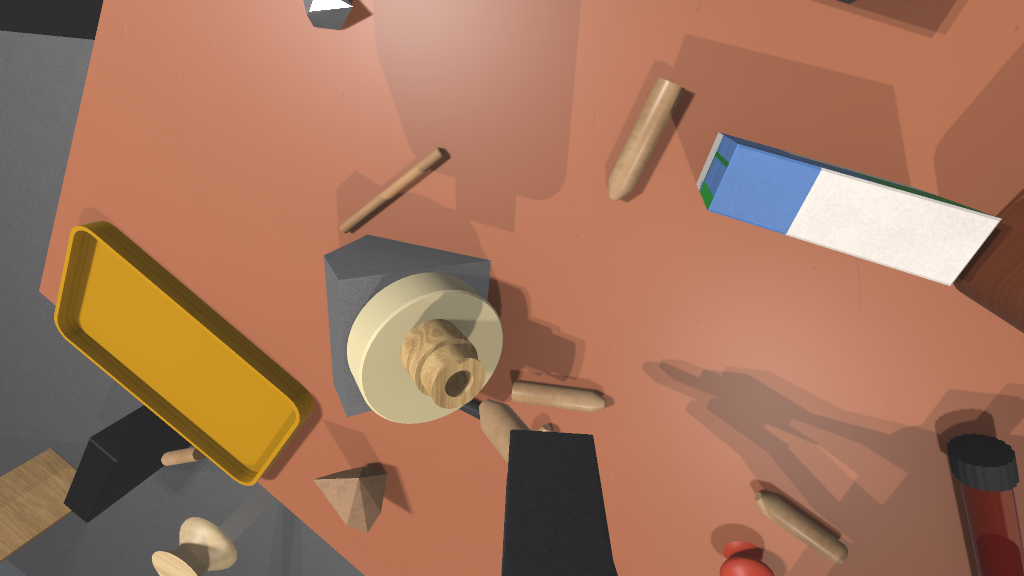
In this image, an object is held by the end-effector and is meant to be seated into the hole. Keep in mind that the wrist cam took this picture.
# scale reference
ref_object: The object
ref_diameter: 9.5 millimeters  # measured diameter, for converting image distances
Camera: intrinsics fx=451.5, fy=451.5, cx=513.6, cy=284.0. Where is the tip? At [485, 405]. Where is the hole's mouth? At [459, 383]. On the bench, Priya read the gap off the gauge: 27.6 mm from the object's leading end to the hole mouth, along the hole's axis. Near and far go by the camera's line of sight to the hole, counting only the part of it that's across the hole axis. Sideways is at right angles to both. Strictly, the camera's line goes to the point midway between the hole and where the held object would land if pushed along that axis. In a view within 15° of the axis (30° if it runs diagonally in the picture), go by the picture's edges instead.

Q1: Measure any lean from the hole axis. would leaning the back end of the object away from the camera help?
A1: no
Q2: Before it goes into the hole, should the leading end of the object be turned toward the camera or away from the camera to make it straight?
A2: away
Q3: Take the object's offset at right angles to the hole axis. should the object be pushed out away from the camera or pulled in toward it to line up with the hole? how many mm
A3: pushed out away from the camera, 15.2 mm
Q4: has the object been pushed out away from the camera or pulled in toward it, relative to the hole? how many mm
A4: pulled in toward the camera, 15.2 mm
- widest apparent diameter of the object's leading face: 15 px
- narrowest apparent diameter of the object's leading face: 9 px
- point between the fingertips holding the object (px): [547, 462]
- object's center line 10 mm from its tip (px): [505, 429]
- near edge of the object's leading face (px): [482, 401]
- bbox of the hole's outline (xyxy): [445, 370, 473, 396]
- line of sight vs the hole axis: 45°
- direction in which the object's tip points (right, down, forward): [-0.56, -0.44, 0.70]
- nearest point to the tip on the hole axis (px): [500, 436]
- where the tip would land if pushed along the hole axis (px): [443, 353]
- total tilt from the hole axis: 4°
